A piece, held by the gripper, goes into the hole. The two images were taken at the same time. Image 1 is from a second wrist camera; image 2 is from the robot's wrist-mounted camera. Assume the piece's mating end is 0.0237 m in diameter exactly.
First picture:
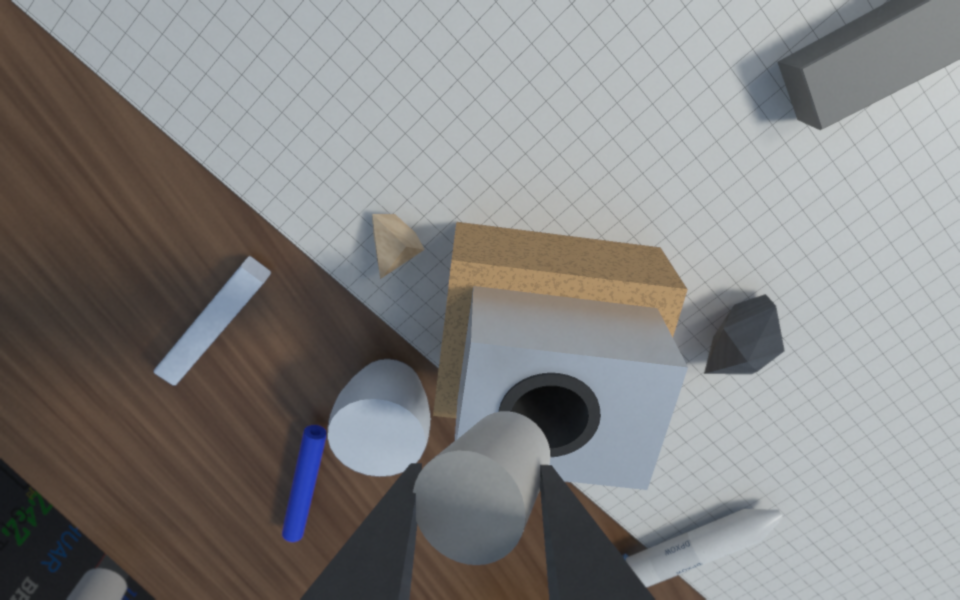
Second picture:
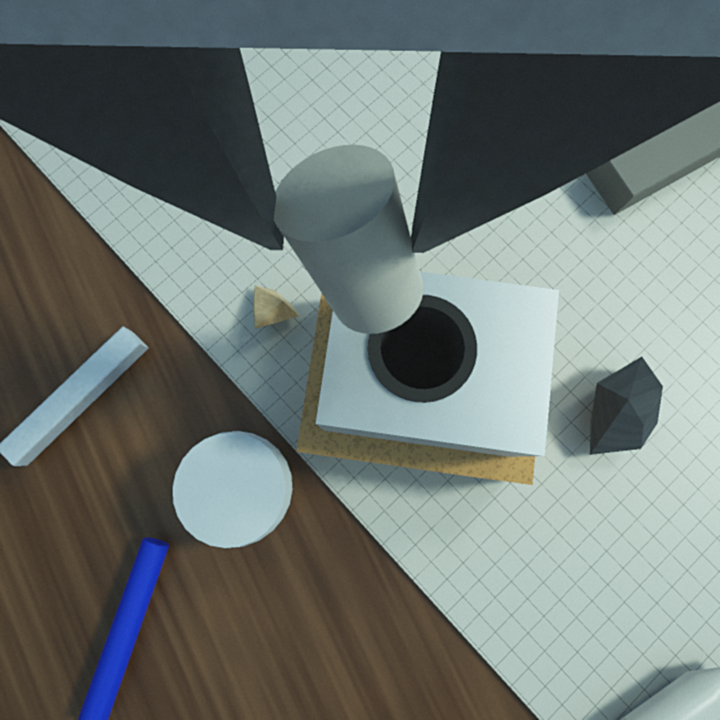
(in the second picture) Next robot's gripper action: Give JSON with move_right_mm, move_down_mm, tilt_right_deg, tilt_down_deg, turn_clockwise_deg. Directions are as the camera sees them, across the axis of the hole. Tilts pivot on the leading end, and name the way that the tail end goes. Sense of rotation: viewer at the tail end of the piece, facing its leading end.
{"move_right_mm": 13.4, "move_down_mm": 8.1, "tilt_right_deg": 16, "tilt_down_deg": 20, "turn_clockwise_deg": 0}
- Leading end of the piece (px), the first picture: (508, 453)
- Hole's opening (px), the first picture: (549, 417)
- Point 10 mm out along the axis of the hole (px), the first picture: (552, 439)
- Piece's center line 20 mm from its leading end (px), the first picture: (486, 482)
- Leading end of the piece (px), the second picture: (377, 294)
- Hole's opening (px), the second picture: (422, 347)
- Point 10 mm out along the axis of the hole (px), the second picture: (426, 340)
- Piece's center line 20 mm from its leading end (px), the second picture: (353, 240)
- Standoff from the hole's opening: 25.5 mm
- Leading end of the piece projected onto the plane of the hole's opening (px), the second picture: (375, 319)
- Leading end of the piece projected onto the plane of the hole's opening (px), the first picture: (505, 396)
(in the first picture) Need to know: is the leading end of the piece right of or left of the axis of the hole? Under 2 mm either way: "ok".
Left
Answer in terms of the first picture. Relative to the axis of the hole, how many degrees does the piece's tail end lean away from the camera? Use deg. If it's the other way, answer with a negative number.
-22
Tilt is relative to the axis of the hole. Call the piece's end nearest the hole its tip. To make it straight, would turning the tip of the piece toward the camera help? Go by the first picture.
Yes
